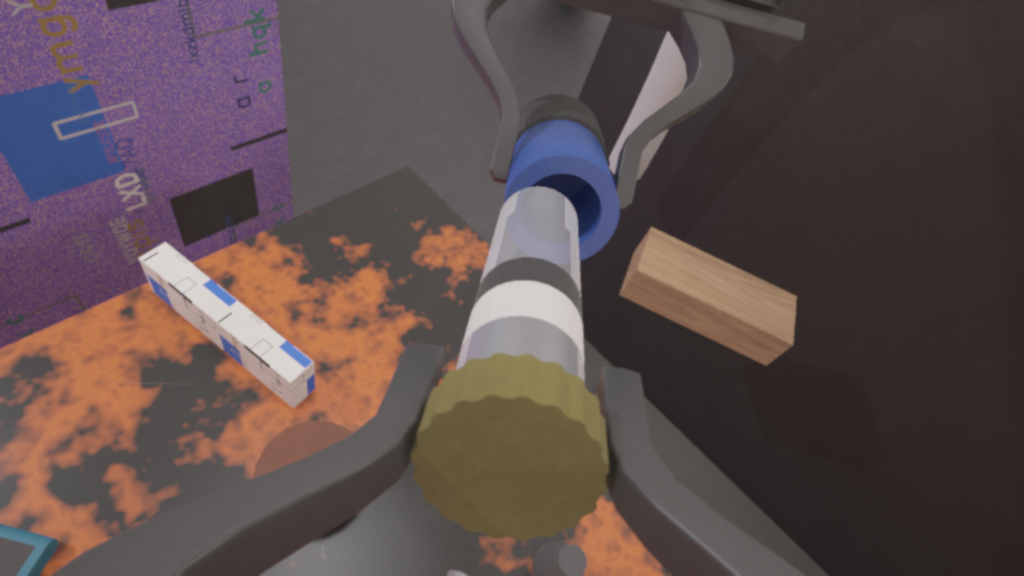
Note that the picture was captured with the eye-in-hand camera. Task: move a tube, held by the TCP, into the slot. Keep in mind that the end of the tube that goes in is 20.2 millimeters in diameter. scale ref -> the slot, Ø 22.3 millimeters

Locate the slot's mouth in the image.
[560, 212]
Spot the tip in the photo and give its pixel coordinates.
[538, 223]
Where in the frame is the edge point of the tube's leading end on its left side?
[503, 224]
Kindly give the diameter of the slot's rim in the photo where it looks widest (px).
81 px
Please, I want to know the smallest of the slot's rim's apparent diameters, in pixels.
75 px
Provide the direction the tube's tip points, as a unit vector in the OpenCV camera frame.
[0.09, -0.48, 0.87]
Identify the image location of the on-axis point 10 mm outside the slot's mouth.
[562, 226]
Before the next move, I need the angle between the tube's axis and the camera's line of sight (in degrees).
22 deg
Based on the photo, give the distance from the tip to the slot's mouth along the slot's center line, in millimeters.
11.5 mm
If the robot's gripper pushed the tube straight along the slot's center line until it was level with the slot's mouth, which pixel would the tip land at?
[538, 206]
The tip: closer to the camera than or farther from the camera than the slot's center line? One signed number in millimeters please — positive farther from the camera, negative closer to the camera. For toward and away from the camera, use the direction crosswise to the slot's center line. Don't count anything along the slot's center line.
-2.1
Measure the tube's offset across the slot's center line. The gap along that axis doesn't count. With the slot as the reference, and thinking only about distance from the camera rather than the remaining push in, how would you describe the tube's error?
Closer to the camera than the target
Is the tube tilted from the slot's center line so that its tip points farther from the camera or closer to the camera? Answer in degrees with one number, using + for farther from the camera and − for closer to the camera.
+1
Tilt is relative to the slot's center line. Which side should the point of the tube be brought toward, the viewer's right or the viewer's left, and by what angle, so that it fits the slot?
The viewer's left, 2°
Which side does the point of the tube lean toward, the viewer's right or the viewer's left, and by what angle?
The viewer's right, 2°
